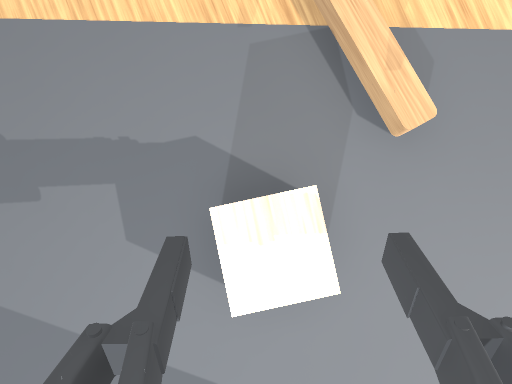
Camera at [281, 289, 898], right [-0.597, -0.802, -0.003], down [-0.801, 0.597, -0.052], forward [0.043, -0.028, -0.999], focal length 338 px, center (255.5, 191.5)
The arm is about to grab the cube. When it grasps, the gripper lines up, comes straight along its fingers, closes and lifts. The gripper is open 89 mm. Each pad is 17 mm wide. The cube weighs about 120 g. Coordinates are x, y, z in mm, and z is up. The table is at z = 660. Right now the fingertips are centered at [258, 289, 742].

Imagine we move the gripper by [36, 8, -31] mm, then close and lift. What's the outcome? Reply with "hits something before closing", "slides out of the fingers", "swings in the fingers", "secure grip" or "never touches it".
hits something before closing

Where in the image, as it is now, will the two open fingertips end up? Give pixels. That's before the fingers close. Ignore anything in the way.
[151, 200] and [312, 197]

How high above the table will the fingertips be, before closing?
50 mm

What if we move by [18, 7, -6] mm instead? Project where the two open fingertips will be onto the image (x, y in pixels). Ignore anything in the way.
[158, 227] and [344, 224]

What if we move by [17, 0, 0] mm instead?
[168, 220] and [362, 217]

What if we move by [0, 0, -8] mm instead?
[193, 248] and [378, 245]

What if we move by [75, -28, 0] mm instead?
[143, 85] and [333, 82]

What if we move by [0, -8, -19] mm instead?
[209, 236] and [382, 234]

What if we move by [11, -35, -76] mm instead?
[243, 193] and [373, 191]

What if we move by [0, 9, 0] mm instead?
[173, 262] and [368, 259]

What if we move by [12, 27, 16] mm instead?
[110, 272] and [329, 268]
